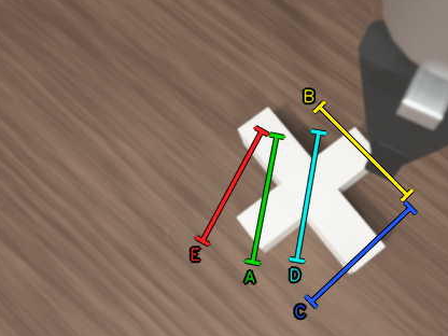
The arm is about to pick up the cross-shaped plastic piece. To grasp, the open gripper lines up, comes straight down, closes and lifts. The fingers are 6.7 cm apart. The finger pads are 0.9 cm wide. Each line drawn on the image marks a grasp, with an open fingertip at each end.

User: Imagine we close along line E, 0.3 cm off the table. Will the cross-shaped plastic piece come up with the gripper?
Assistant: No.
